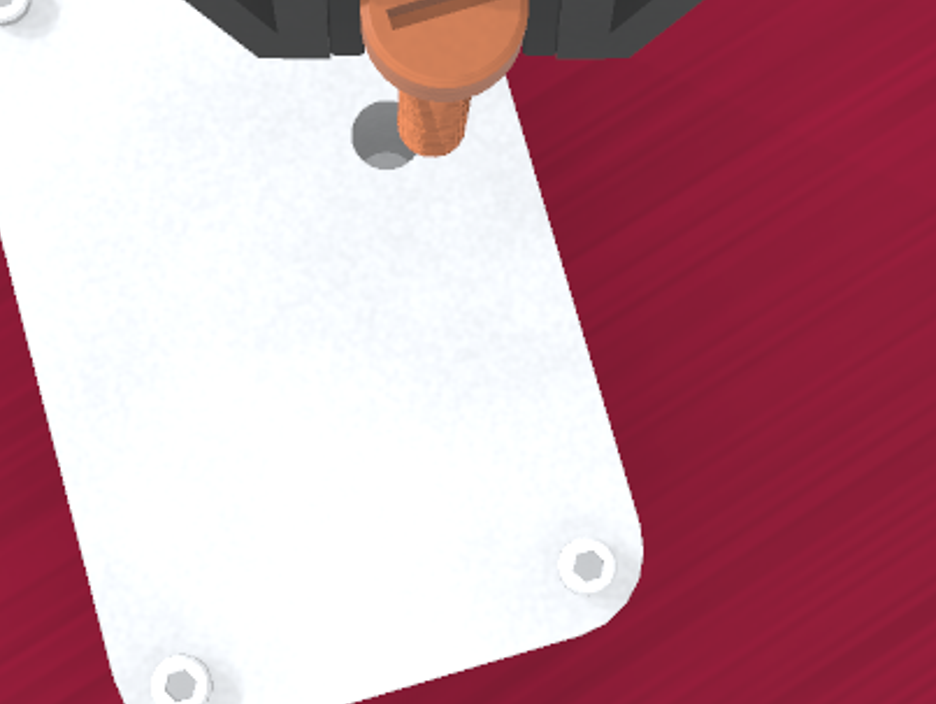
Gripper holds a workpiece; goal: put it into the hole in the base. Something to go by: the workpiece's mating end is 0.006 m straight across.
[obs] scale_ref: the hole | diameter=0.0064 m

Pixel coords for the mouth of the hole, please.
(386, 135)

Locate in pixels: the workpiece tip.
(431, 124)

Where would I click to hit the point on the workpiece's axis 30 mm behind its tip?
(441, 32)

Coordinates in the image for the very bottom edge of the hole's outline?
(386, 169)

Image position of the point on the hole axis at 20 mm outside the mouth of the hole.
(387, 82)

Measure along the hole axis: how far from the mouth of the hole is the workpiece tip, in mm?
Can't tell exactly from nearly end-on: roughly 0 to 14 mm. A look from the side would settle it.

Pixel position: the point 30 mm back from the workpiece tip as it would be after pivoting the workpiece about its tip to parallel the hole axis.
(441, 32)

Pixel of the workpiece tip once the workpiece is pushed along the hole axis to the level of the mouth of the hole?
(429, 146)

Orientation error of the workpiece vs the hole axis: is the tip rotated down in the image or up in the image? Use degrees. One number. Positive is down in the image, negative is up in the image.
0.0

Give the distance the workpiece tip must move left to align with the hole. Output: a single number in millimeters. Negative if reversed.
+4

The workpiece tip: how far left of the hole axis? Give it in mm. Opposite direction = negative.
-4

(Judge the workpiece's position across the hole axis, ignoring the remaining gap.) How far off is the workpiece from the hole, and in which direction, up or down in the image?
1 mm down

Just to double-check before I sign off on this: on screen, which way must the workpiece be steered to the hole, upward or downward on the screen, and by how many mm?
Upward, 1 mm

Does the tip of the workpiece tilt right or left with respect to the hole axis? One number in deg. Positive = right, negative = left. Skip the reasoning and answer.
0.0
